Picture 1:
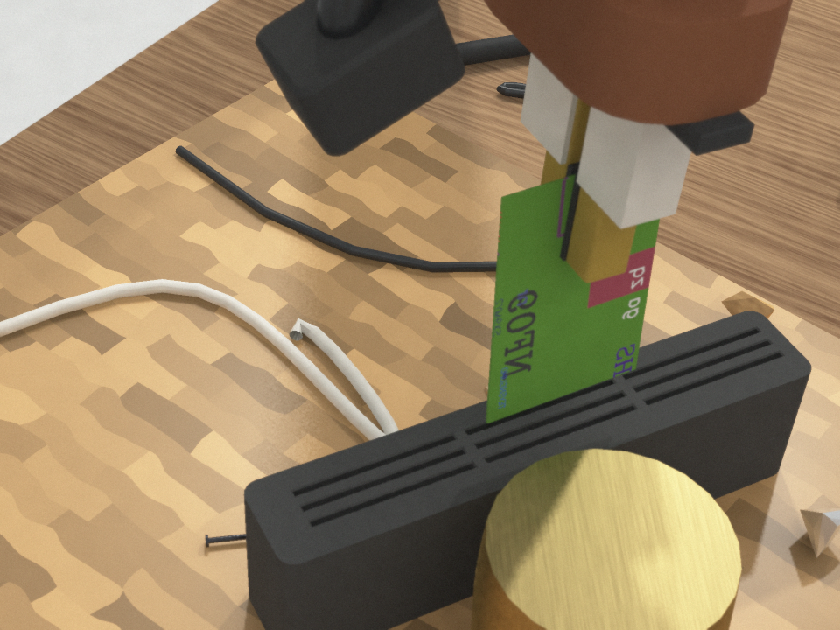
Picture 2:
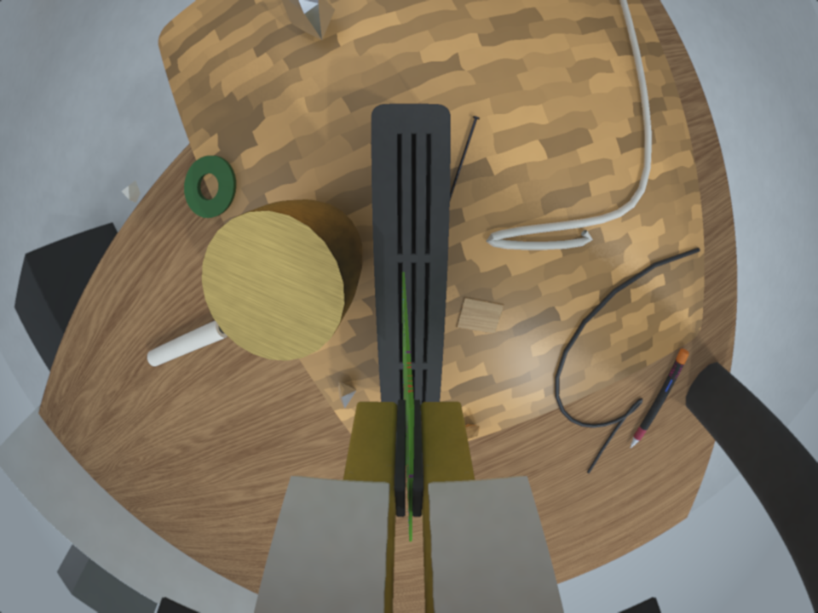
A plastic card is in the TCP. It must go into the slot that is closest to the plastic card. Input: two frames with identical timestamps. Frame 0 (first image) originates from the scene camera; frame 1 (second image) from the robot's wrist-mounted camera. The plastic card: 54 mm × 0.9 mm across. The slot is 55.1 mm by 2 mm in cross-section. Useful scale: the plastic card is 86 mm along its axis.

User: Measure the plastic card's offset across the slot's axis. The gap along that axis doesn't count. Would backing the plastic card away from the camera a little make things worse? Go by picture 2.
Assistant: No
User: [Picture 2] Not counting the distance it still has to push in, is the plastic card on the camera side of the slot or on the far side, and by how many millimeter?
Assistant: On the camera side, 1 mm.
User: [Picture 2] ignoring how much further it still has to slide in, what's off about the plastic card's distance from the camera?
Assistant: it's too close
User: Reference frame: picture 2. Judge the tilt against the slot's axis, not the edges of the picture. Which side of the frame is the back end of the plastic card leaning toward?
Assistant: Right
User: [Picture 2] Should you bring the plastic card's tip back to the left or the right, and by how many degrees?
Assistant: The right, 1.8°
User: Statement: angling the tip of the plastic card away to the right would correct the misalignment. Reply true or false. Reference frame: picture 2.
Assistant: true
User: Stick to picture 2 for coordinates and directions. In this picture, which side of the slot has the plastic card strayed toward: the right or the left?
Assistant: It has strayed toward the right.
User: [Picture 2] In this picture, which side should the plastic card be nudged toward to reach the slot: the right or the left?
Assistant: It should be nudged toward the left.
